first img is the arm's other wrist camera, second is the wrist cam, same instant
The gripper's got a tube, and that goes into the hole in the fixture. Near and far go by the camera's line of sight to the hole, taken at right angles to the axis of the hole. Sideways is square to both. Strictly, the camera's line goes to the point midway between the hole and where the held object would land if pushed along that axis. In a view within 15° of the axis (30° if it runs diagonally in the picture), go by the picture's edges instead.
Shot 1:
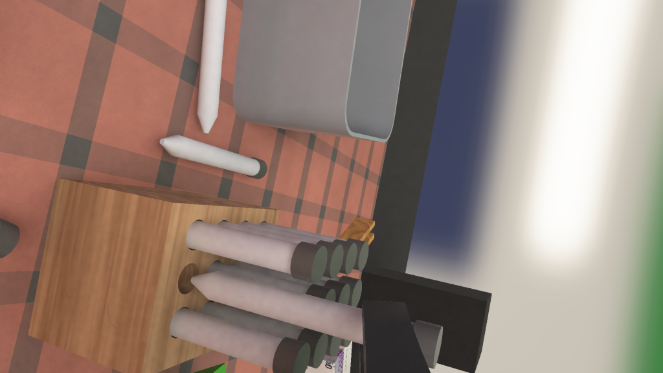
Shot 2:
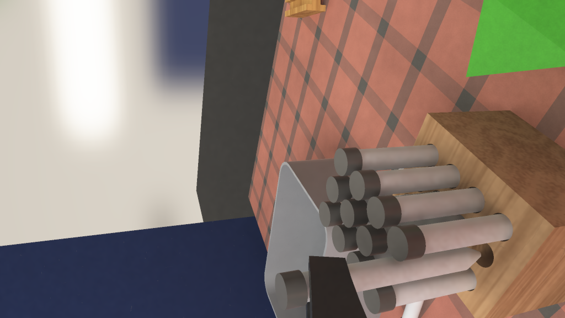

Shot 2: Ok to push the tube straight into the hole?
Yes. It's lined up and straight, so guide it straight in.
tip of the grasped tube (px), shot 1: (193, 279)
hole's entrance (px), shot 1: (188, 278)
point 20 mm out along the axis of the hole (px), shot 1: (229, 290)
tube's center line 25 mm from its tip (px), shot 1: (245, 294)
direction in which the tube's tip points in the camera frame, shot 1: [-0.92, -0.16, 0.36]
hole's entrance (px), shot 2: (482, 253)
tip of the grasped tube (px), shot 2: (478, 254)
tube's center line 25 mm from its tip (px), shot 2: (436, 262)
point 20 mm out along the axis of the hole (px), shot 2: (449, 260)
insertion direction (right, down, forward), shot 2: [0.93, -0.06, 0.35]
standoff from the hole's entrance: 2 mm
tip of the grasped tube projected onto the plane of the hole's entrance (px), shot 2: (482, 253)
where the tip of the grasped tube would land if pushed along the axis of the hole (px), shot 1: (188, 278)
